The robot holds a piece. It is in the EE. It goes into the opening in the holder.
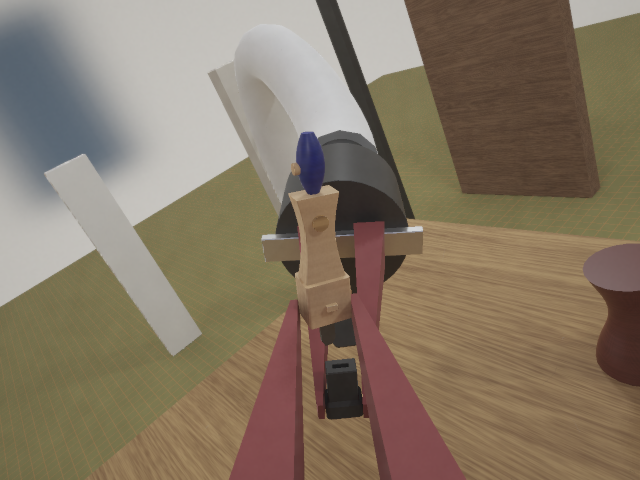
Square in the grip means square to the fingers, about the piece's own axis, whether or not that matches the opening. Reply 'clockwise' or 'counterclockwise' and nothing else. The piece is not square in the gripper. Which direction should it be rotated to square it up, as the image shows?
clockwise
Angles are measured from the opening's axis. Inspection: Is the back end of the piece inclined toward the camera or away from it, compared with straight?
The back end is inclined 3° away from the camera.
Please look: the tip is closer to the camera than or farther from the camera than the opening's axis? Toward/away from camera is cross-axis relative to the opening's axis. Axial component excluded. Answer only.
Farther
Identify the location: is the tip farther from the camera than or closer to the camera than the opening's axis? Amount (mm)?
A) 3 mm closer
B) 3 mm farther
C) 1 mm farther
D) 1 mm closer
B
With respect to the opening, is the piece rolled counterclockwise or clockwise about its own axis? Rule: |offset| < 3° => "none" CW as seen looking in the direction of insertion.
Counterclockwise
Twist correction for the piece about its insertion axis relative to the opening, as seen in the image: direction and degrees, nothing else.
clockwise 19°
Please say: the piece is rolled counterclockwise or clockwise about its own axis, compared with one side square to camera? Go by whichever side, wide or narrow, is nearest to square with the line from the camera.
Counterclockwise
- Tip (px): (328, 344)
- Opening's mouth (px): (340, 365)
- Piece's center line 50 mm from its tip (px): (316, 224)
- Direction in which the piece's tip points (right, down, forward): [0.09, 0.91, 0.40]
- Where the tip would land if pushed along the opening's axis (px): (330, 361)
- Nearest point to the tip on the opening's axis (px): (339, 348)
